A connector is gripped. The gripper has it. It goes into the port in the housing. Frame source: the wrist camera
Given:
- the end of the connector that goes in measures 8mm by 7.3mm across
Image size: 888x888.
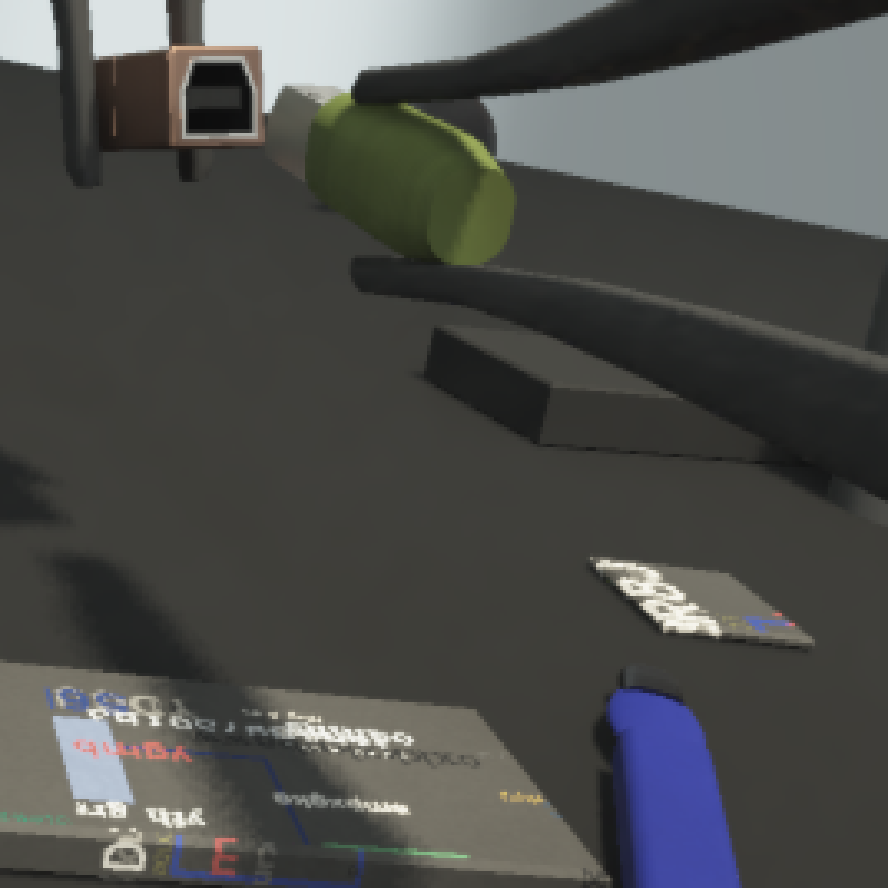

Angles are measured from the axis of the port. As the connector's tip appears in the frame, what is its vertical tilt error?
Tip tilted up

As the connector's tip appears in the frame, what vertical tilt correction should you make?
Tip tilted down

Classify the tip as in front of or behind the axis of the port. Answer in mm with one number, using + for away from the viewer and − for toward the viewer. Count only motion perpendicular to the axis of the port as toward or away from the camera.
2.6

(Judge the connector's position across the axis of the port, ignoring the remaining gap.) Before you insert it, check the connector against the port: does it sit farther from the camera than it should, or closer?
Farther

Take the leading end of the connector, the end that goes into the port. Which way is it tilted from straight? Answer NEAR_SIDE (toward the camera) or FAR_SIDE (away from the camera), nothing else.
FAR_SIDE

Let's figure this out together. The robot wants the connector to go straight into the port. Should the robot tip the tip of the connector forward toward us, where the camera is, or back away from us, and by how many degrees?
Forward toward us, 11 degrees.
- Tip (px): (304, 120)
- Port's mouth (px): (218, 97)
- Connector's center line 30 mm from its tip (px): (442, 200)
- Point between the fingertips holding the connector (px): (367, 180)
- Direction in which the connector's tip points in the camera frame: [-0.27, -0.27, 0.93]

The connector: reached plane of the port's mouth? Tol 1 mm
No
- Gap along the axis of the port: 12.1 mm
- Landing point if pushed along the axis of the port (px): (241, 123)
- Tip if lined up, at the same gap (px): (280, 92)
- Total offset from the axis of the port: 3.9 mm
